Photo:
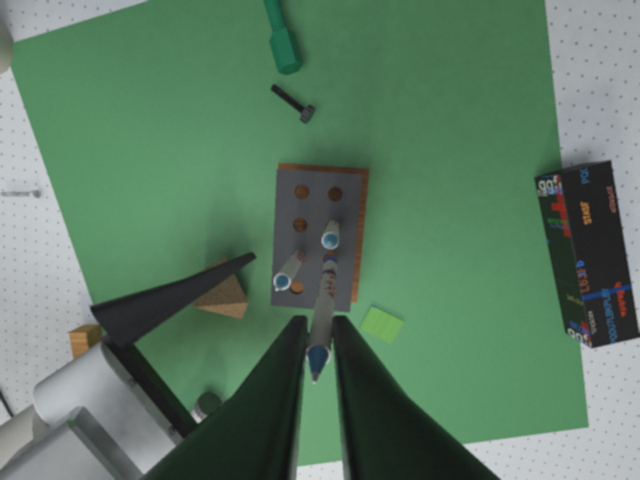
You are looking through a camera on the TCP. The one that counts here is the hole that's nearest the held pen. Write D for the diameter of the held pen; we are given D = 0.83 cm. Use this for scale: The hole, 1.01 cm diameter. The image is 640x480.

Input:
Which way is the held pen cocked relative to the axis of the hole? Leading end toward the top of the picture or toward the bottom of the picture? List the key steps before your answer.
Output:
Leading end at (331,261)
50 mm back along its center line: (326,291)
If it were straight, that would be at (328,284)
The difference has a component of 7.1 px toward the bottom of the picture
At about 1.95 px/mm, that's 7.1 / 1.95 = 3.6 mm
Its tail end leans asin(3.6 / 50) = 4° that way, so its leading end points toward the top of the picture
Answer: Up
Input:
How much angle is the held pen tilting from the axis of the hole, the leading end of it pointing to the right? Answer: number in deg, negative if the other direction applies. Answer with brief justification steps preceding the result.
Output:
Leading end at (331,261)
50 mm back along its center line: (326,291)
If it were straight, that would be at (328,284)
The difference has a component of 1.5 px to the left
At about 2.02 px/mm, that's 1.5 / 2.02 = 0.7 mm
Its tail end leans asin(0.7 / 50) = 1° that way, so its leading end points to the right
Answer: 1
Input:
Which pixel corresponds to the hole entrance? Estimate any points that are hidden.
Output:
(330,259)
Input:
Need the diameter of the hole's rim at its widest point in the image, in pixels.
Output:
14 px
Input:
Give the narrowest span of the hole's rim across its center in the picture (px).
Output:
14 px
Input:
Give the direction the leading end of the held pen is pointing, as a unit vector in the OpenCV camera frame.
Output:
[0.08, -0.22, 0.97]
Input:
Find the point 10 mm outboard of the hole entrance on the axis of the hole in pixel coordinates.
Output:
(329,262)
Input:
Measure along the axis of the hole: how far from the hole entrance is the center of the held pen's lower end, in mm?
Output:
Can't tell exactly when looking along the axis: roughly 0 to 12 mm. A side view would help.
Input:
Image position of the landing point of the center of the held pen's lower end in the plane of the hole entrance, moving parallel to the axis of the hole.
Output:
(331,258)
